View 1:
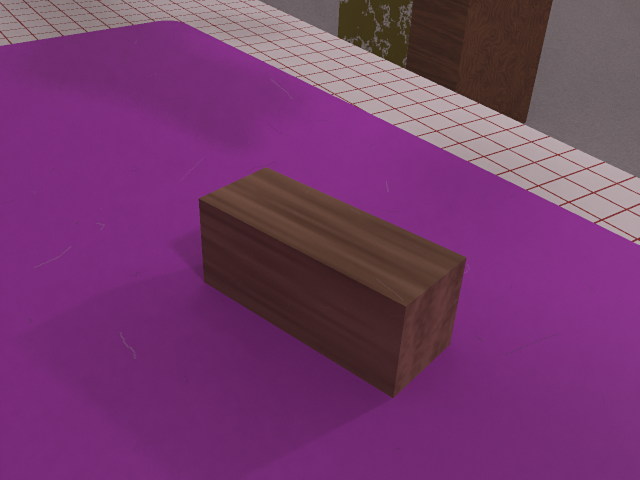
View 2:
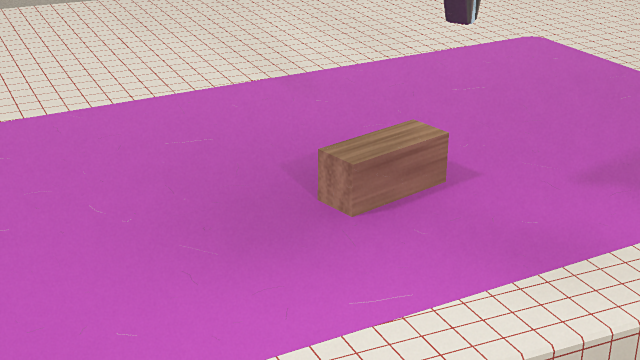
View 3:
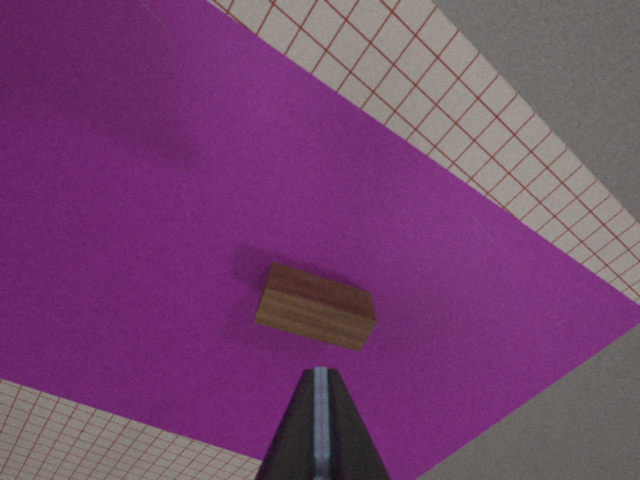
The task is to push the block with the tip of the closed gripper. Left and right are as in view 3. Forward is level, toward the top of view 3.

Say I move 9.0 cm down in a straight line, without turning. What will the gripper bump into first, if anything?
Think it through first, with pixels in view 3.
Path of the gripper's tip: [320, 378] to [319, 255]
Height above the table: 10.7 cm to 1.7 cm
Nothing is in the way.
Answer: Nothing
